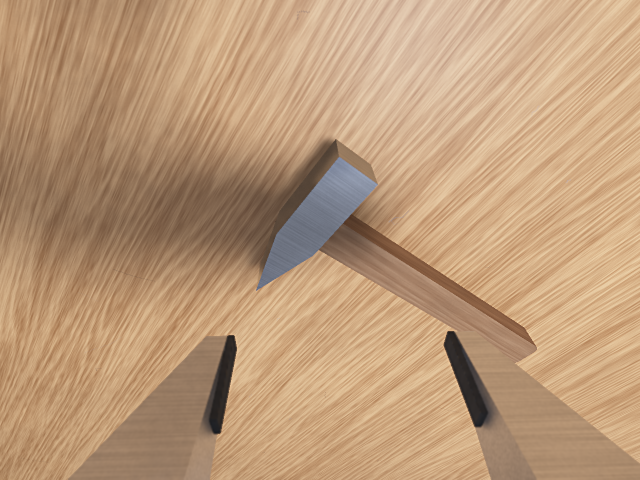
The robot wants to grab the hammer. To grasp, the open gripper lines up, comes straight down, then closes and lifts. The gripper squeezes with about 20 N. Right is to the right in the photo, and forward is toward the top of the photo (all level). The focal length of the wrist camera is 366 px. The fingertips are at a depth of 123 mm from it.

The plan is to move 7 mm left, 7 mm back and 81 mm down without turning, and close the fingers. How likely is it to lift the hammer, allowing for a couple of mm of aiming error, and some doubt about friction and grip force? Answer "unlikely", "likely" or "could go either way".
could go either way

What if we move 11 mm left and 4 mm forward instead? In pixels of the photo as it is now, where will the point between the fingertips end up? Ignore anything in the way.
[307, 332]

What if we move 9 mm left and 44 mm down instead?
[312, 259]

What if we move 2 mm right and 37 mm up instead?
[361, 454]

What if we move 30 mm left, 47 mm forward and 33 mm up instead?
[199, 316]
